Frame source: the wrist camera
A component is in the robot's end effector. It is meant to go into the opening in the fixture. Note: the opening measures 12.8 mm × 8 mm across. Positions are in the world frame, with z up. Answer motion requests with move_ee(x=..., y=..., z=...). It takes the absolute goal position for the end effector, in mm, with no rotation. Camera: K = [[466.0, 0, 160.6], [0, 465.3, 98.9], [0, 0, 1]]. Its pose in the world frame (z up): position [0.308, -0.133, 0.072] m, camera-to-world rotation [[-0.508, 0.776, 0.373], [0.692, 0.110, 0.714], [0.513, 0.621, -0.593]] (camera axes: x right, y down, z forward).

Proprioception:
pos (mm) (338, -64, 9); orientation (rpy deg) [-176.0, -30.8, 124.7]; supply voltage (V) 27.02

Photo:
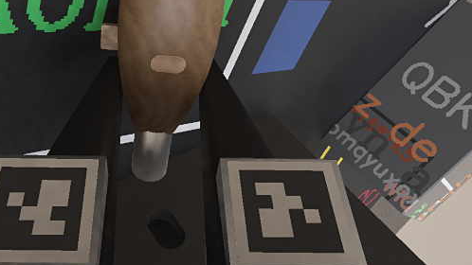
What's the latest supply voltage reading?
27.02 V

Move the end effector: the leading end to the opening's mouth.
move_ee(x=359, y=-46, z=12)

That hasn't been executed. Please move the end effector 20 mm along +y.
move_ee(x=338, y=-44, z=9)
